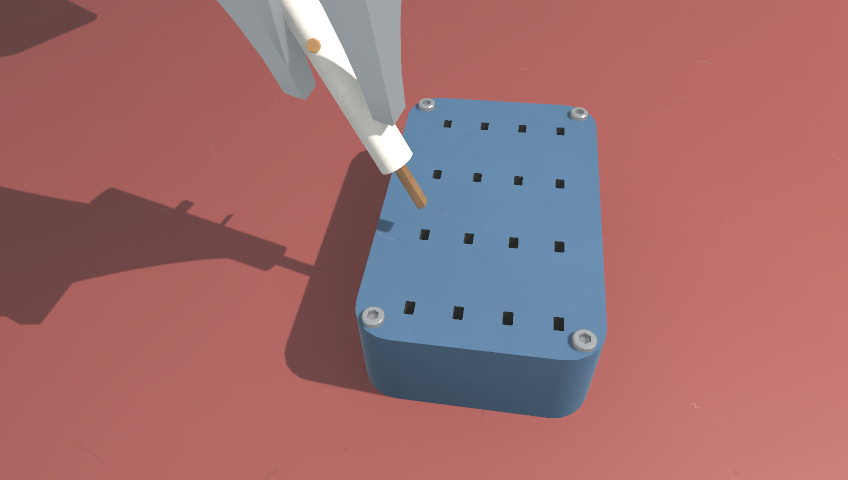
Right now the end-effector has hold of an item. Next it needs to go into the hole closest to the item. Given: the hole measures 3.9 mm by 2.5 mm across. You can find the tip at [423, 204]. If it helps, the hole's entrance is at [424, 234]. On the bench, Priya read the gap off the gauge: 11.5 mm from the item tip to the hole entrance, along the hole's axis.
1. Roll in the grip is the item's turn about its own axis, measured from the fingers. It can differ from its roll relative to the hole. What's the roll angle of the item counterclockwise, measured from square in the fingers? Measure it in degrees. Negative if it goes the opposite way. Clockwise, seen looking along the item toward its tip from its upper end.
23
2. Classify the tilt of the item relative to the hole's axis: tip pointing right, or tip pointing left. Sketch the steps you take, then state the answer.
Tip at [423, 204]
50 mm back along its center line: [315, 31]
If it were straight, that would be at [414, 28]
The difference has a component of 105.1 px left
At about 4.63 px/mm, that's 105.1 / 4.63 = 22.7 mm
Its upper end leans asin(22.7 / 50) = 27° that way, so its tip points right
Answer: Right
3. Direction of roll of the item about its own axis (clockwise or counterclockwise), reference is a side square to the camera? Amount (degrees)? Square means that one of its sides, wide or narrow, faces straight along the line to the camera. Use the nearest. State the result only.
Clockwise, 22 deg
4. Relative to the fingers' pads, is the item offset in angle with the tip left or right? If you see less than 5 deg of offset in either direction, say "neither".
Right
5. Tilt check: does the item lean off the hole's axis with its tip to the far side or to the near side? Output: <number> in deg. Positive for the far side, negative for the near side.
-21
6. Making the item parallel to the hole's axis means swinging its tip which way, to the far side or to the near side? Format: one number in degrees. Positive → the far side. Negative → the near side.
21
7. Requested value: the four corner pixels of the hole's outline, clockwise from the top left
[421, 229], [430, 229], [428, 240], [419, 239]
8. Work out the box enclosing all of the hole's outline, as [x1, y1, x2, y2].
[419, 229, 430, 240]
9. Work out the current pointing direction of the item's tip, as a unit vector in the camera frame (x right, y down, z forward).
[0.50, 0.78, 0.39]
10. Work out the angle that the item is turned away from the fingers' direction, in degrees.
38 deg
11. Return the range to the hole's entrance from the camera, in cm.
16.9 cm
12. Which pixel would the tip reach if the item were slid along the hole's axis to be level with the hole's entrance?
[424, 234]
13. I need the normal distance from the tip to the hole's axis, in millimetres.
0.1 mm
